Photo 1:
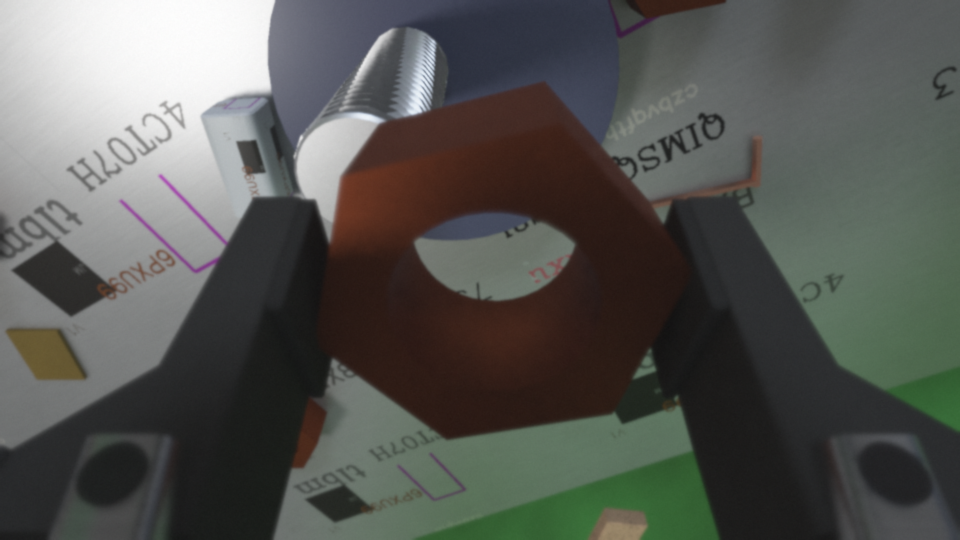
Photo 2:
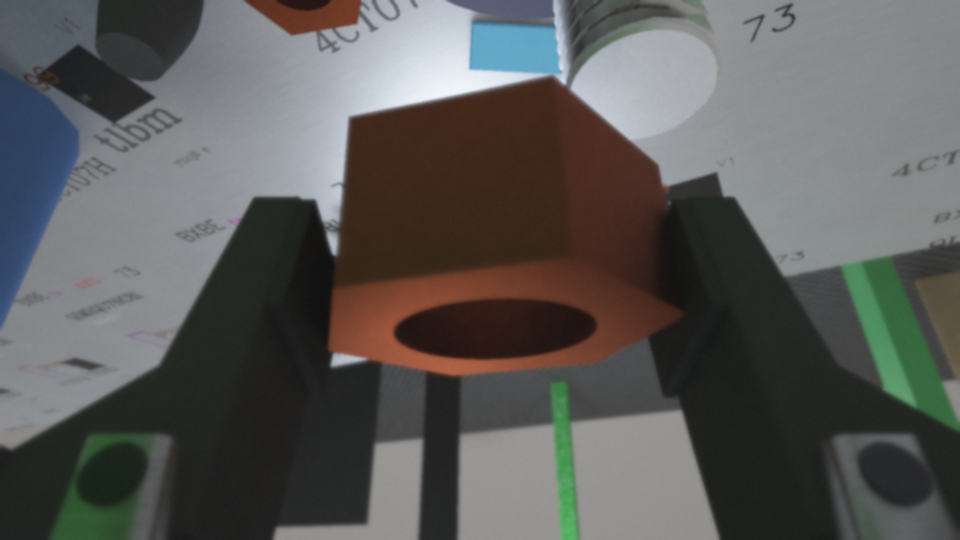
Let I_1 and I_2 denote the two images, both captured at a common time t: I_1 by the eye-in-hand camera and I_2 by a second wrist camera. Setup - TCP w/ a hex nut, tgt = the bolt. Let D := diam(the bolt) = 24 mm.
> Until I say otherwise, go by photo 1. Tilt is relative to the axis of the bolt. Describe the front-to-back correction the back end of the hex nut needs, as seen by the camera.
Leaning away from the camera
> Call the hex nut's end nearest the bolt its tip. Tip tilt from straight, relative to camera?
3° away from the camera.
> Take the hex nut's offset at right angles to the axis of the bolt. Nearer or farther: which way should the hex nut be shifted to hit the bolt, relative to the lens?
Farther
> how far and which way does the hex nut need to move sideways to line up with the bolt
23 mm left
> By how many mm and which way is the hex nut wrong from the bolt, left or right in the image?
23 mm right
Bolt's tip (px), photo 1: [359, 178]
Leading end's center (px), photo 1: [494, 231]
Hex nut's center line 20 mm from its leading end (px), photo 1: [493, 308]
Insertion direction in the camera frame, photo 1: [0.00, -0.56, 0.83]
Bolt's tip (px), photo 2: [640, 91]
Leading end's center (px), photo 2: [489, 190]
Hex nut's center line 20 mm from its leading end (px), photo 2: [495, 331]
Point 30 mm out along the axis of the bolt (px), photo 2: [674, 263]
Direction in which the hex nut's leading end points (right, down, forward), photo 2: [-0.03, -0.91, 0.41]
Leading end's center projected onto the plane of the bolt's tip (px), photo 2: [488, 91]
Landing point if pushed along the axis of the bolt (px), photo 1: [492, 178]
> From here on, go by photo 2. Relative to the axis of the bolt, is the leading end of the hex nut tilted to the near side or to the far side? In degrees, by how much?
Near side, 4°
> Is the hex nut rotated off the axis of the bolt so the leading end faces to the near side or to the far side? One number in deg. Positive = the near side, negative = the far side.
+4
